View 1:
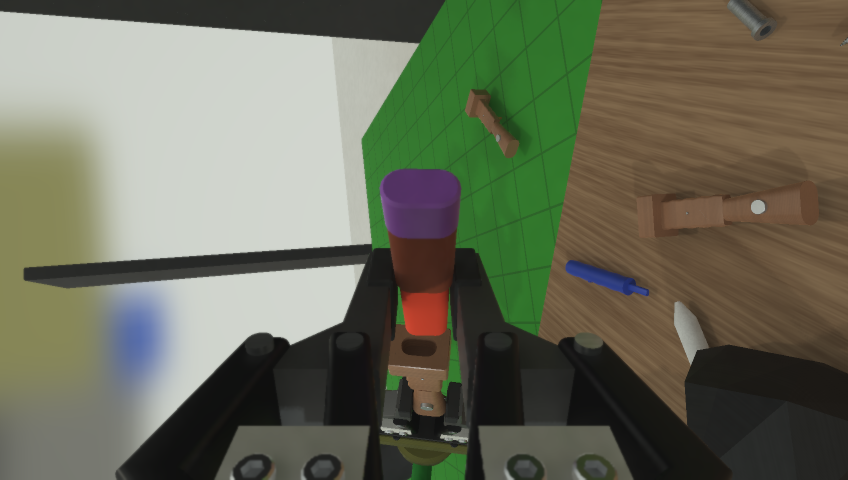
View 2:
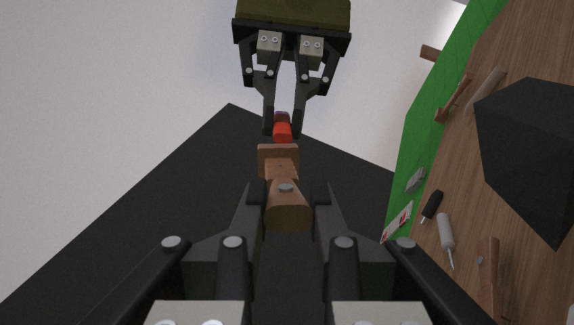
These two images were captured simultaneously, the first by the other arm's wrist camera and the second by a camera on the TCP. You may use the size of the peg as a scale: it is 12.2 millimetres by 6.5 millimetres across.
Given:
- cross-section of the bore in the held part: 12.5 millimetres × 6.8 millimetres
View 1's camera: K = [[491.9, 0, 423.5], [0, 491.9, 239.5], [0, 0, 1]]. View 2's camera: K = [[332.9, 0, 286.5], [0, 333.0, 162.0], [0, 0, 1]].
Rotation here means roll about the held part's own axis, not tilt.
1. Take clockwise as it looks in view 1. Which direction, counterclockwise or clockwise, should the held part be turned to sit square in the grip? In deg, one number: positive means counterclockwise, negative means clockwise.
0.3

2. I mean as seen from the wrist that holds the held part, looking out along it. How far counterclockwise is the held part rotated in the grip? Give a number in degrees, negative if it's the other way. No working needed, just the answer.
0.3

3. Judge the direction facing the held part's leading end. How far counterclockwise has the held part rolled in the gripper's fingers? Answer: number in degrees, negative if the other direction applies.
-0.3
